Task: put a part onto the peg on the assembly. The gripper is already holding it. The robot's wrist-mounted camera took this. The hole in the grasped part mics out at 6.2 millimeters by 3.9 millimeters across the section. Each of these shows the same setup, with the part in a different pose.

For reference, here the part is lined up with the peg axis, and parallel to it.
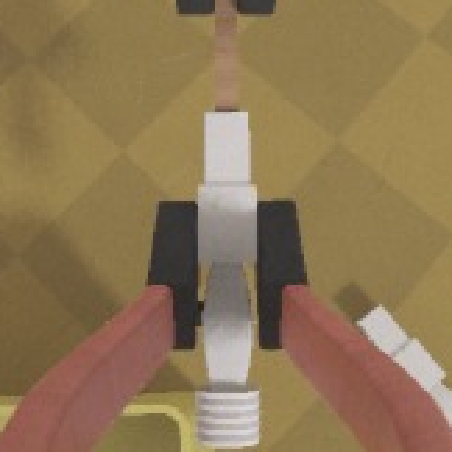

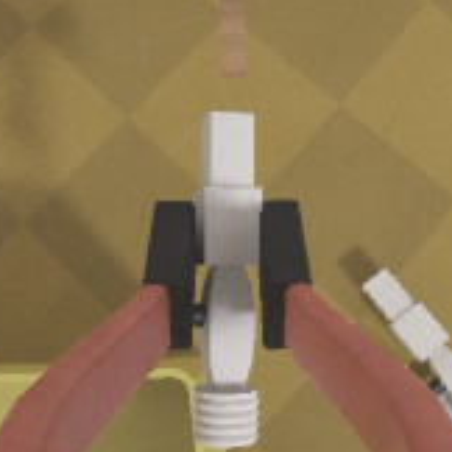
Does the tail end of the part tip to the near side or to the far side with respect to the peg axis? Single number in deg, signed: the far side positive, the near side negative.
0.0
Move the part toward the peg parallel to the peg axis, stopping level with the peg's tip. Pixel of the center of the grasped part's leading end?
(227, 74)
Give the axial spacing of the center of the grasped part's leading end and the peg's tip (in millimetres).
10

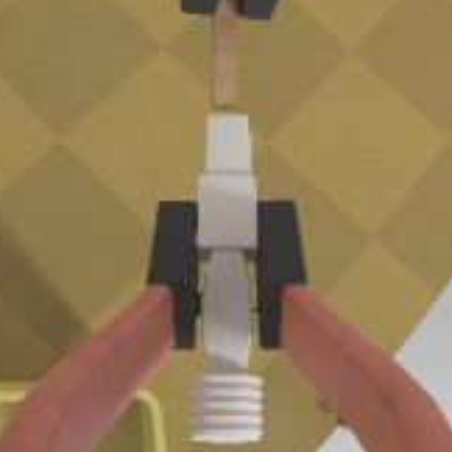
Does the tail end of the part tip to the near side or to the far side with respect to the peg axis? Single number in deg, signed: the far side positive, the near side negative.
-18.9
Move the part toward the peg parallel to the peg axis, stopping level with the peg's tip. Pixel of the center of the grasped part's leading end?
(227, 107)
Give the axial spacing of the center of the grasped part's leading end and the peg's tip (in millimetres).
4

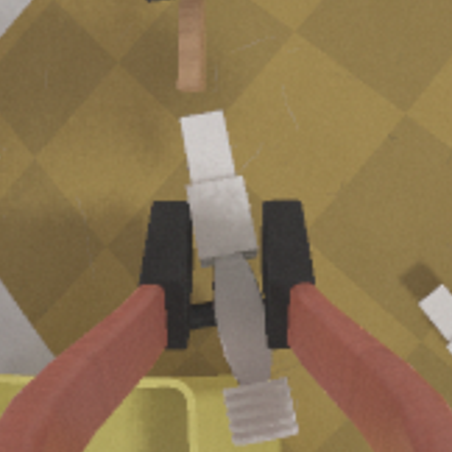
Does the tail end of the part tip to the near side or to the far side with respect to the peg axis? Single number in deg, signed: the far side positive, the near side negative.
-10.6
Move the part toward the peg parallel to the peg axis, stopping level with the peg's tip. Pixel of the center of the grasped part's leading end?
(201, 91)
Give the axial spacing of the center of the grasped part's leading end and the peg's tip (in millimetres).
7

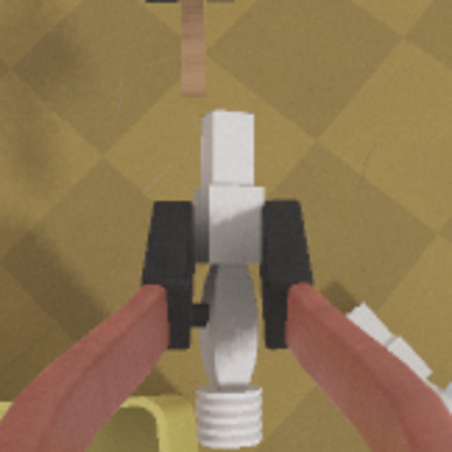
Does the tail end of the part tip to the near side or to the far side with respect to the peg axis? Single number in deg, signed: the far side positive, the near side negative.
2.7
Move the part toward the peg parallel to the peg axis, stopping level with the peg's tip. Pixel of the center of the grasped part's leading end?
(226, 94)
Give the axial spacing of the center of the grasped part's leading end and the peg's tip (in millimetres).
5

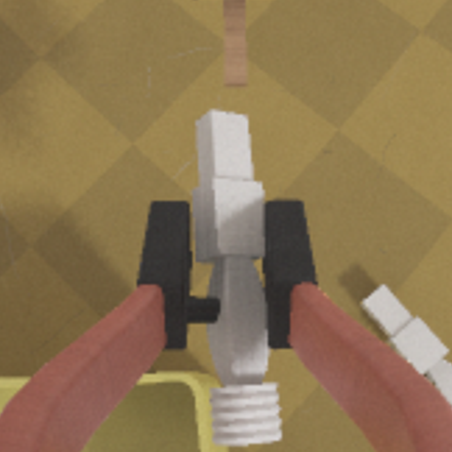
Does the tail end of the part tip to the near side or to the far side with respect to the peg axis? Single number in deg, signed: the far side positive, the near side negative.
-8.4
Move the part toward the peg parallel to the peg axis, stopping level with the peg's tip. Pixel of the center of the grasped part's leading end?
(220, 80)
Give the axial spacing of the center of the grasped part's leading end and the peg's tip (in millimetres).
10

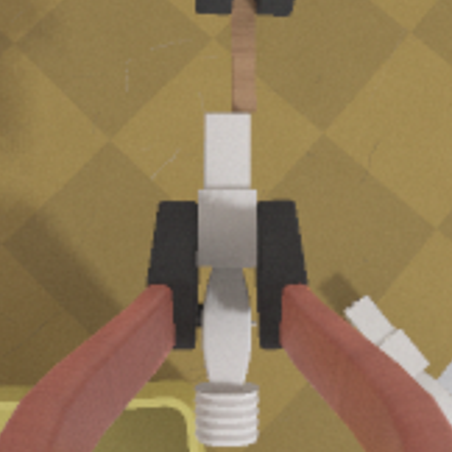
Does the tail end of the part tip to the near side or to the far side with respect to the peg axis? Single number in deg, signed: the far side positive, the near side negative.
3.1
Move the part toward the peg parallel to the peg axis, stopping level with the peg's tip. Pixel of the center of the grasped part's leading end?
(227, 108)
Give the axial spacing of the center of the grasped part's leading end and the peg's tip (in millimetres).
2
